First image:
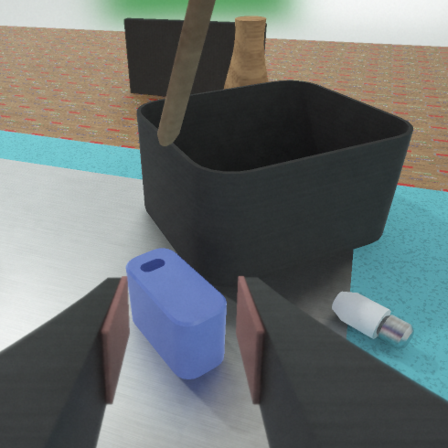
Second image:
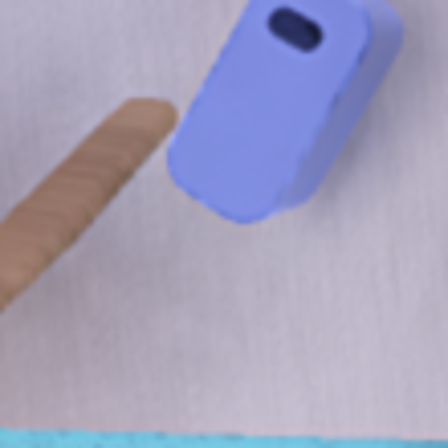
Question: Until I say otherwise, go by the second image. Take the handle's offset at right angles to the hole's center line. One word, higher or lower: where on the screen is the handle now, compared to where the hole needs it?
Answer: lower
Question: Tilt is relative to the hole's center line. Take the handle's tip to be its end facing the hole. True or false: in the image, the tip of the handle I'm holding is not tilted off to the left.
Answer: False
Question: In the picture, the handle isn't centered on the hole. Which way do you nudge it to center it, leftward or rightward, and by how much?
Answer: Rightward, 6.8 mm
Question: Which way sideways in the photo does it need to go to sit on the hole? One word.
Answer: right
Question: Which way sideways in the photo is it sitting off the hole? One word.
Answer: left
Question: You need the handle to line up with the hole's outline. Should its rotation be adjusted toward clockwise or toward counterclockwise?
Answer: It should be adjusted toward clockwise.
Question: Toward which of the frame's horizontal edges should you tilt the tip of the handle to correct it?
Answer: Toward the bottom edge
